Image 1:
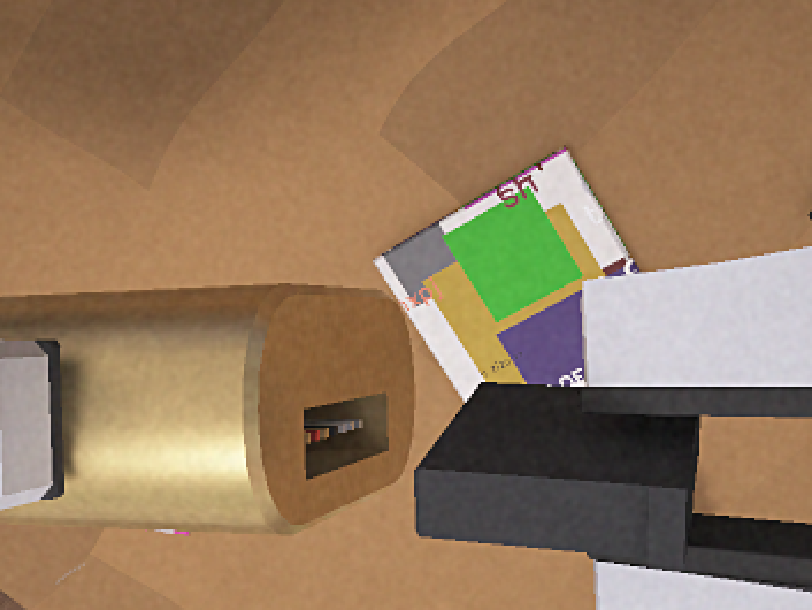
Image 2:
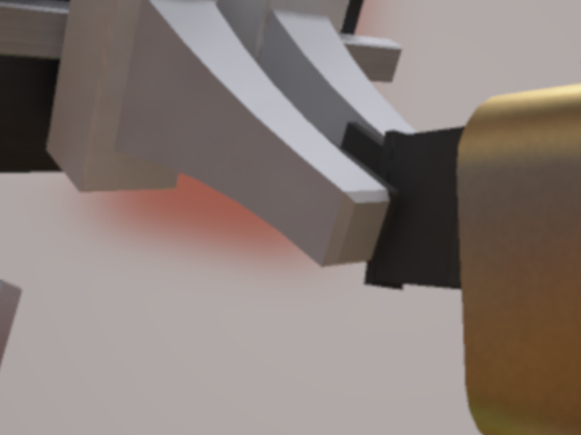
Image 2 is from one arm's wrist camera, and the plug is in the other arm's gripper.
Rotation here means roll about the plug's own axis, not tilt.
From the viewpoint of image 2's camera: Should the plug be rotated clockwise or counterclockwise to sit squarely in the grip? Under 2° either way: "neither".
Counterclockwise
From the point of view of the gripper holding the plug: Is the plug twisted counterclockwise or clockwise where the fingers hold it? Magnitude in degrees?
13° counterclockwise
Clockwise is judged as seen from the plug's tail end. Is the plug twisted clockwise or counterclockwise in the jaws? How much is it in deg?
13° counterclockwise
